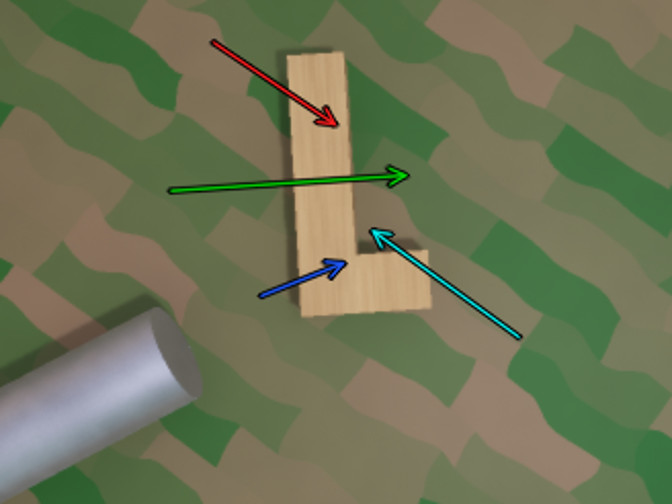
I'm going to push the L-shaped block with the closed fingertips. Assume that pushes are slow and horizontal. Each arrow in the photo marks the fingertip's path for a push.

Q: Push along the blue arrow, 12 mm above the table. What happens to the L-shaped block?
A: It slides, and turns counterclockwise by about 20° (seen from above).
